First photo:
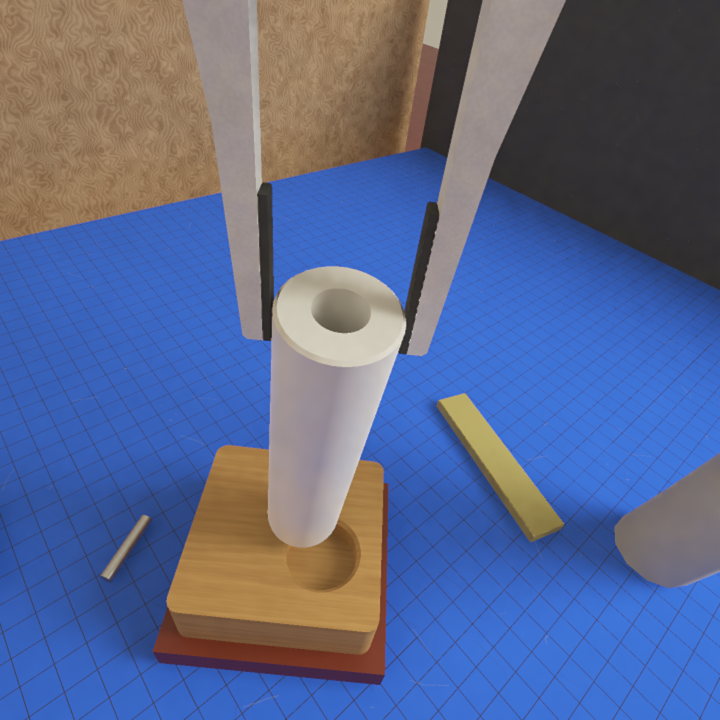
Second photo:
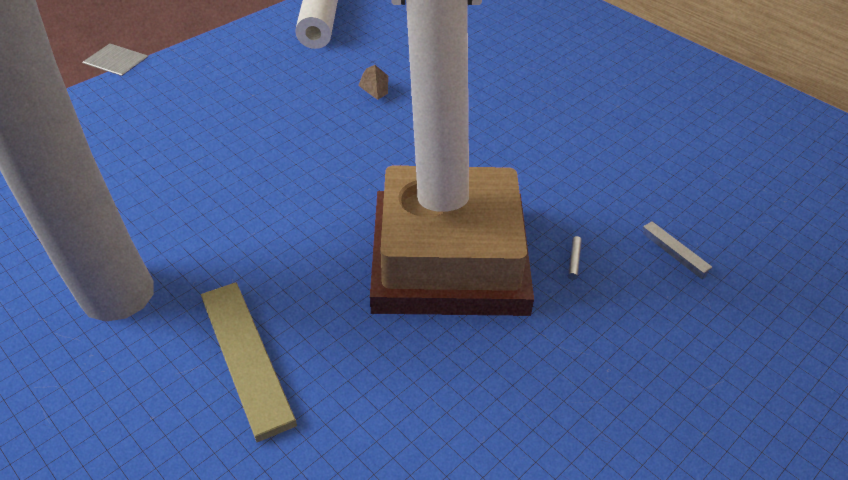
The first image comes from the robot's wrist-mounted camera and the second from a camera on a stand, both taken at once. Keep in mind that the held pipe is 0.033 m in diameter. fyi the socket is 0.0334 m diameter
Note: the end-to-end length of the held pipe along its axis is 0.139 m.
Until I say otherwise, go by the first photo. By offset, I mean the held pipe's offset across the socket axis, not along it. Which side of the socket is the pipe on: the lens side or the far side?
the far side
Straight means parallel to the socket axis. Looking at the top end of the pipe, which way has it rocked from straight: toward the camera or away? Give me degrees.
Toward the camera, 9°
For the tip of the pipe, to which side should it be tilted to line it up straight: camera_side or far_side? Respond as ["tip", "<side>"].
["tip", "camera_side"]
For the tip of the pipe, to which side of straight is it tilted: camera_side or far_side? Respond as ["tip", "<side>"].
["tip", "far_side"]
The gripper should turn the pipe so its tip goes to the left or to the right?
So the tip goes to the right.
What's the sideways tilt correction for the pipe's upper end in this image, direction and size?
Left, 3°
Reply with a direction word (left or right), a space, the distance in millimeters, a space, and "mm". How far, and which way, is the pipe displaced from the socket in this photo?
left 10.2 mm
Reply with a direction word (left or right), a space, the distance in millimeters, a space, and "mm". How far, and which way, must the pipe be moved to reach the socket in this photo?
right 10.2 mm
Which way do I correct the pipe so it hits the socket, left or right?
right
